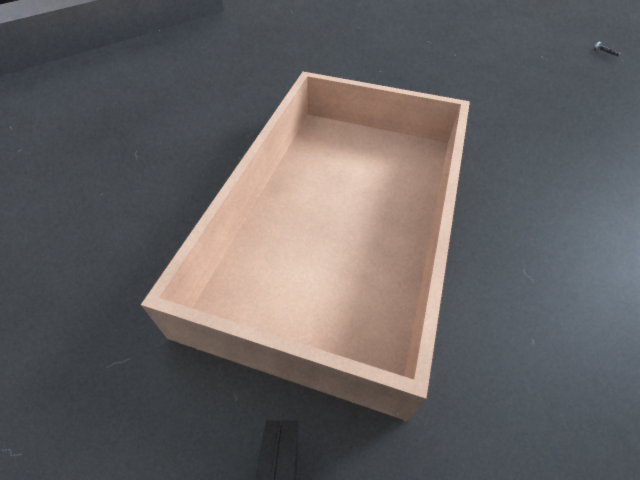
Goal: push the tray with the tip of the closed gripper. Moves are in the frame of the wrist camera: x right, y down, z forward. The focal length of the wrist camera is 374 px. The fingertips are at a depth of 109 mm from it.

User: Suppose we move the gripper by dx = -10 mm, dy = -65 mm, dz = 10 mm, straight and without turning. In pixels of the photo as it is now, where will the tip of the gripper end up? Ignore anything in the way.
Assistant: (254, 214)

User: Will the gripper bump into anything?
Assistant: Yes.

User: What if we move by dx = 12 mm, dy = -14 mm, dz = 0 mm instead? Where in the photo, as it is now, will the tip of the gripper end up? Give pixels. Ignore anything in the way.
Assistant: (325, 389)

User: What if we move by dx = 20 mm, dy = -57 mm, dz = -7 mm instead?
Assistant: (352, 238)

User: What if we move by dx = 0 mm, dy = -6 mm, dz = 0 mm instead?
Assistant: (282, 415)

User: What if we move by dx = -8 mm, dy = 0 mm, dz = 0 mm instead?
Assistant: (253, 435)

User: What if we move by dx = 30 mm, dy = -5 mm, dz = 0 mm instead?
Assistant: (383, 417)
